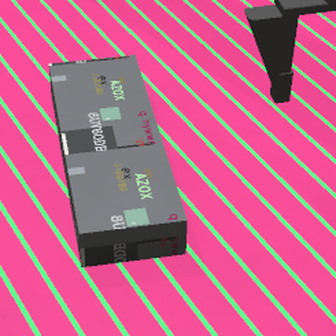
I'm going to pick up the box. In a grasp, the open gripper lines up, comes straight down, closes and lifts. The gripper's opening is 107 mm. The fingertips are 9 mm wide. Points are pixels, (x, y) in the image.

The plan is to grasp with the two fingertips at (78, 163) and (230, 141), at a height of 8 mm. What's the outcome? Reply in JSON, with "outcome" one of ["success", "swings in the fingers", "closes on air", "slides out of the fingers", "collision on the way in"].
{"outcome": "collision on the way in"}
